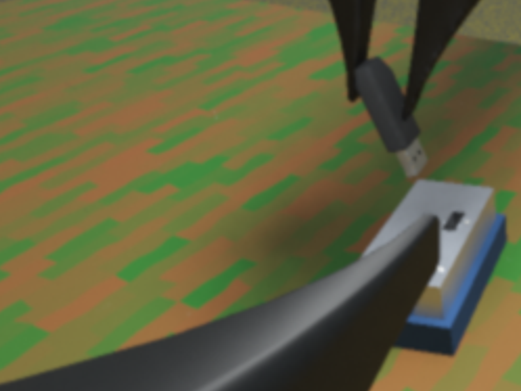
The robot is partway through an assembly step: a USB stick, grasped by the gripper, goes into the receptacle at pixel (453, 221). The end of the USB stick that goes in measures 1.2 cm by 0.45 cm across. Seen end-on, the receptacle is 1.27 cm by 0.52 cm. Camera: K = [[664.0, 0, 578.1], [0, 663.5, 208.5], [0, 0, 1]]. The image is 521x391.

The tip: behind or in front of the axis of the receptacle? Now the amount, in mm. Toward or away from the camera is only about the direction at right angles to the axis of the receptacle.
21.4 mm behind
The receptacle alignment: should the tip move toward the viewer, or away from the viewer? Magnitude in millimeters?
21.4 mm toward
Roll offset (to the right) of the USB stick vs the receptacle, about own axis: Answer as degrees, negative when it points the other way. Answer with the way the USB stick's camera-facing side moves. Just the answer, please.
2
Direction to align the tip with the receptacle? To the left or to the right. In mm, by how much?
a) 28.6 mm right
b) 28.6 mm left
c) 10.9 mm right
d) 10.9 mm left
c
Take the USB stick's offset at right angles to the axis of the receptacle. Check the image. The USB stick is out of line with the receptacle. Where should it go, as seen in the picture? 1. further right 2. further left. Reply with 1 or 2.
1
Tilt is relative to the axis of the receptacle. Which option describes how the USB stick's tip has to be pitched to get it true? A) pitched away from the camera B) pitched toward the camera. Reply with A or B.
A
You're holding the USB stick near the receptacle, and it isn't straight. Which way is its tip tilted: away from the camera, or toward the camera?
toward
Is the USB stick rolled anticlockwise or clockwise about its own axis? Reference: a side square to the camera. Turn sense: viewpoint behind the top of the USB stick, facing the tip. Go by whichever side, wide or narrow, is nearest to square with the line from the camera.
Clockwise
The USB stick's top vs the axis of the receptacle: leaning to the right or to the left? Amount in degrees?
16 deg left
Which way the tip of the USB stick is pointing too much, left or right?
It points too much to the right.
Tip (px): [417, 169]
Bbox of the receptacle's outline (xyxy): [441, 211, 465, 231]
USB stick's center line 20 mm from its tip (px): [396, 124]
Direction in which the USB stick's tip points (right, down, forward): [0.29, 0.82, 0.49]
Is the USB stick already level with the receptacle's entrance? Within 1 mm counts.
No
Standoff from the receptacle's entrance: 12.1 mm
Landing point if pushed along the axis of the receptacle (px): [421, 194]
